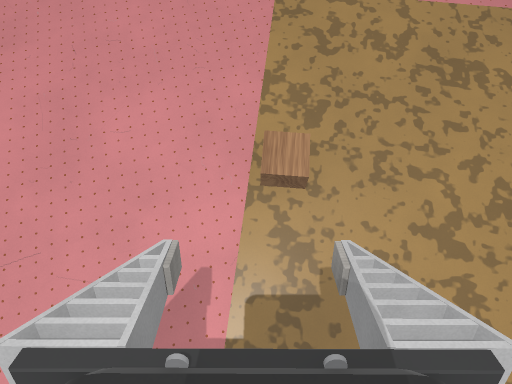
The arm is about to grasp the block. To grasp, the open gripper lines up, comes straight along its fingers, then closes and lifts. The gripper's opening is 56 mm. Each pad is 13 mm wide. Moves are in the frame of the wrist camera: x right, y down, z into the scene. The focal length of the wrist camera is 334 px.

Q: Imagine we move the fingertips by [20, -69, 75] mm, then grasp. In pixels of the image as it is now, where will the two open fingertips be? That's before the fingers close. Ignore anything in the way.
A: [242, 113] and [337, 113]

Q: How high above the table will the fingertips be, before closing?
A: 27 mm

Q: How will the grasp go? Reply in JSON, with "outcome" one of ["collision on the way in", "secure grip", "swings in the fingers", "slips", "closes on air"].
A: {"outcome": "closes on air"}
